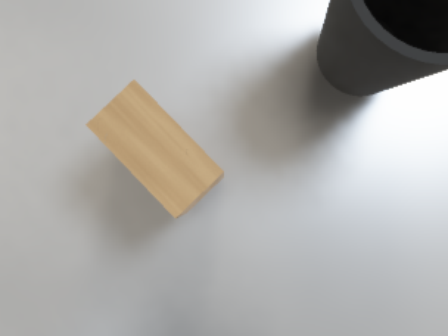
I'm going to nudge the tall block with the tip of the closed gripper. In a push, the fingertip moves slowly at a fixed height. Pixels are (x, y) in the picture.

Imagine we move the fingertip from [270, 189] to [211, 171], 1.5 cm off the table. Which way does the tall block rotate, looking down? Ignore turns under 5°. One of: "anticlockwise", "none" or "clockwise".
none
